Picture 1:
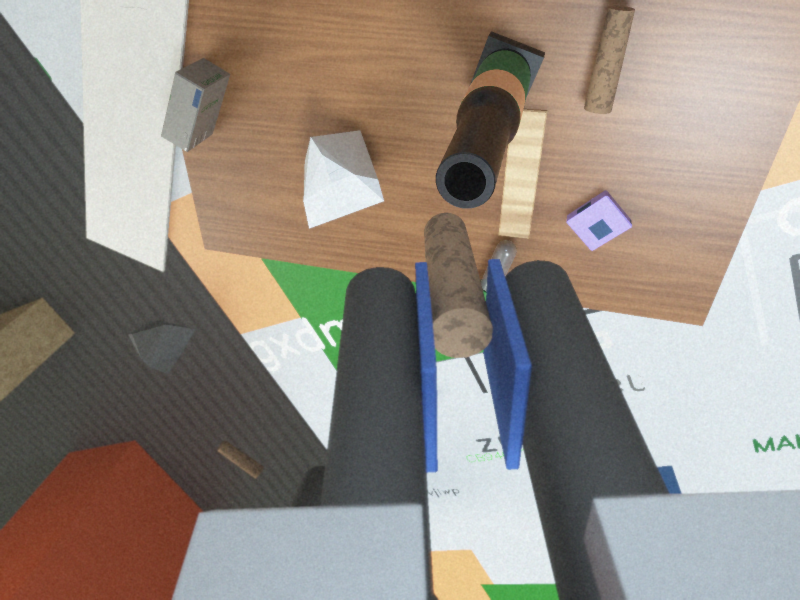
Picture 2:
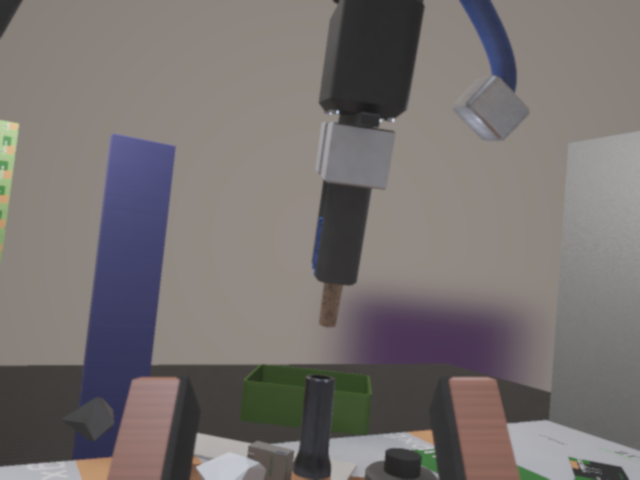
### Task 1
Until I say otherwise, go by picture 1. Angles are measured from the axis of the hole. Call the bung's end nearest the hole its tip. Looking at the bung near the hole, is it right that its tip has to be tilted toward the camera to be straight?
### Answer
Yes
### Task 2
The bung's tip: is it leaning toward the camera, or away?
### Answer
away
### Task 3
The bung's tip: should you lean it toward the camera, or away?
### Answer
toward
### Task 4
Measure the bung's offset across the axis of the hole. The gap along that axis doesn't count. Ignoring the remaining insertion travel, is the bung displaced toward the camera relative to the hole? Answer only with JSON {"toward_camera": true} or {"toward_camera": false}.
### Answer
{"toward_camera": true}
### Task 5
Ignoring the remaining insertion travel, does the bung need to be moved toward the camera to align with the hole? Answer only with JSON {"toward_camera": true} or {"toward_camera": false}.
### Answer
{"toward_camera": false}
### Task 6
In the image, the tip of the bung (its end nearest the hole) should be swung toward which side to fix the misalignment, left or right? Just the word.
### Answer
right
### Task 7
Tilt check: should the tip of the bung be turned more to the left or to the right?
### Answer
right
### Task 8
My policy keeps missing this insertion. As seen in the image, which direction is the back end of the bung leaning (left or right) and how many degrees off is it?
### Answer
Right, 14 degrees
